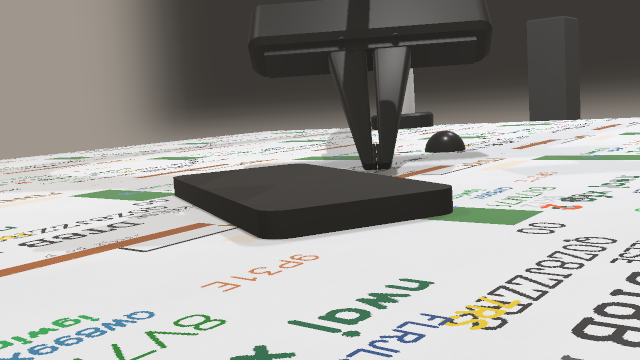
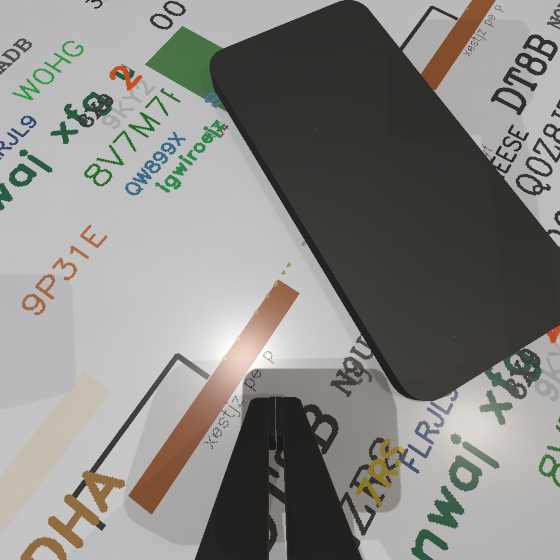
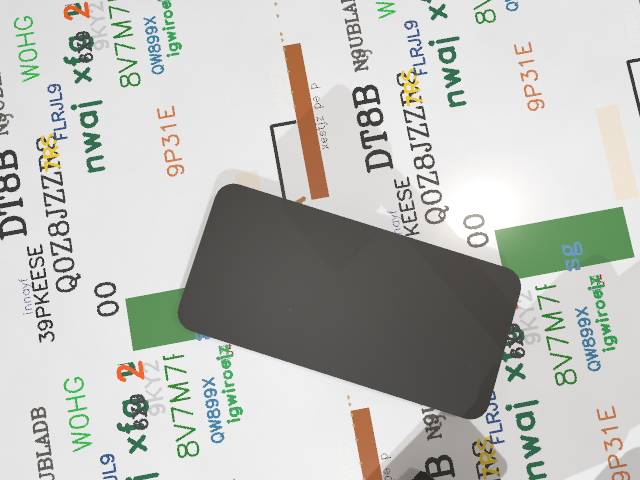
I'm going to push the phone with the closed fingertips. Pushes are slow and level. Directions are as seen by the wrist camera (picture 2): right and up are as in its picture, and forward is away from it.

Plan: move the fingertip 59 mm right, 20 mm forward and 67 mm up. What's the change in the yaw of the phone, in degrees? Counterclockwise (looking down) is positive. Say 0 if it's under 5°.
31

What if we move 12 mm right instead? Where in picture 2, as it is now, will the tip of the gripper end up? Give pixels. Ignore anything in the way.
[313, 403]
